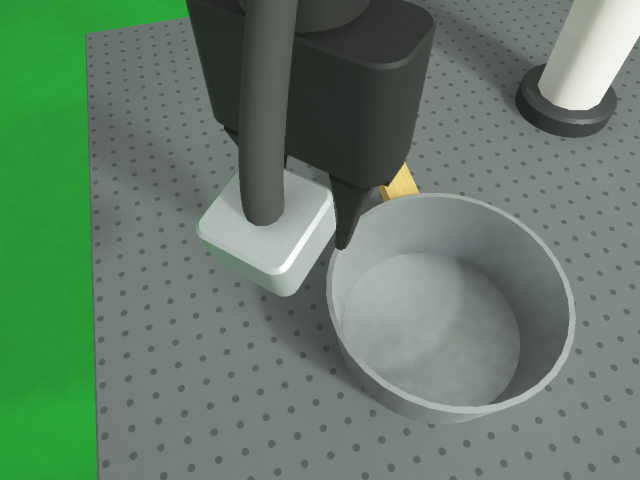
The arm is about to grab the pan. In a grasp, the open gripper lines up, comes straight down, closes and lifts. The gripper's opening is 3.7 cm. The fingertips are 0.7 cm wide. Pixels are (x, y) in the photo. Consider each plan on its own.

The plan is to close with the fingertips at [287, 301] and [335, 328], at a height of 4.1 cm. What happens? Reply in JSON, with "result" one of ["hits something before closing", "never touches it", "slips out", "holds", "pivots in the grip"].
{"result": "hits something before closing"}

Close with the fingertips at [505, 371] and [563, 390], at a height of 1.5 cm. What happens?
It swings in the fingers, since they grip too far from its center of mass.

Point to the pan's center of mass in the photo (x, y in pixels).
[432, 308]
